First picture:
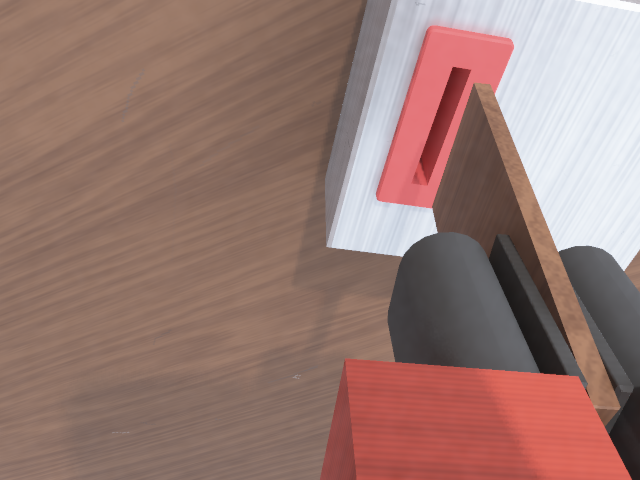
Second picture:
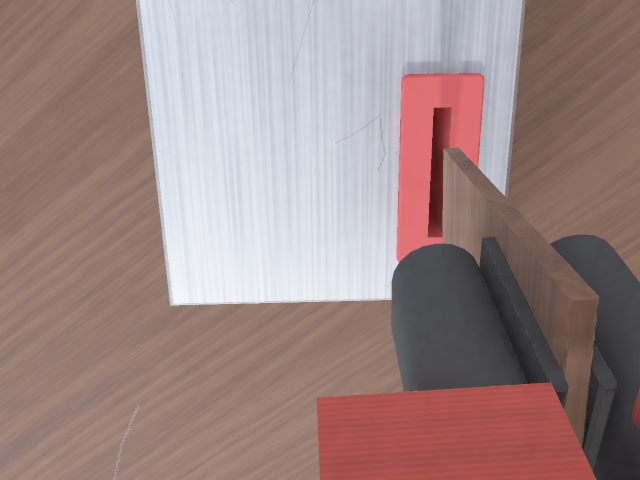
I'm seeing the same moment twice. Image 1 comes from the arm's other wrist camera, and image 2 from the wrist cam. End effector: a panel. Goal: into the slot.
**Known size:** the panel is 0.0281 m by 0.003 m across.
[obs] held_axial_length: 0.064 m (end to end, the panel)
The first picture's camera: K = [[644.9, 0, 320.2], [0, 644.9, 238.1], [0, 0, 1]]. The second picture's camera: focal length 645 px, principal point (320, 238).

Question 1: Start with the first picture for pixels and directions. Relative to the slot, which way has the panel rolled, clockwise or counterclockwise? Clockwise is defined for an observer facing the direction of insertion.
Counterclockwise
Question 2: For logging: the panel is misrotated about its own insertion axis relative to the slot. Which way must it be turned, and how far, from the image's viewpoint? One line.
clockwise 2 degrees
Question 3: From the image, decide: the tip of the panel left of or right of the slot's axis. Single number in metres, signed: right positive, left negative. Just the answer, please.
0.0027
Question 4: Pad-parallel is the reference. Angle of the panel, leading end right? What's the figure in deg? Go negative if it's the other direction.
0
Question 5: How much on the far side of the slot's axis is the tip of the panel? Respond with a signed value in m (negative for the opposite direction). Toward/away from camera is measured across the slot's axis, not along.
-0.0042
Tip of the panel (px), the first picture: (458, 149)
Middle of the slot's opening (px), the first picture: (439, 130)
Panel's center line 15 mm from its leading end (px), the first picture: (473, 201)
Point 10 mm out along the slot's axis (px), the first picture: (446, 159)
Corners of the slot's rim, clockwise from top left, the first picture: (452, 66), (471, 69), (427, 185), (411, 183)
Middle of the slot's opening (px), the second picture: (439, 174)
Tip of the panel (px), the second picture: (449, 217)
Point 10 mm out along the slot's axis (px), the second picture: (448, 188)
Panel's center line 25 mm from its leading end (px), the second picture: (481, 268)
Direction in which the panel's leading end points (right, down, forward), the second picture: [-0.02, -0.36, 0.93]
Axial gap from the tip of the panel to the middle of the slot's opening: 0.0134 m
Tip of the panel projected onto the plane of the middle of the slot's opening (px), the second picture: (437, 196)
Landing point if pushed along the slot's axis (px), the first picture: (447, 110)
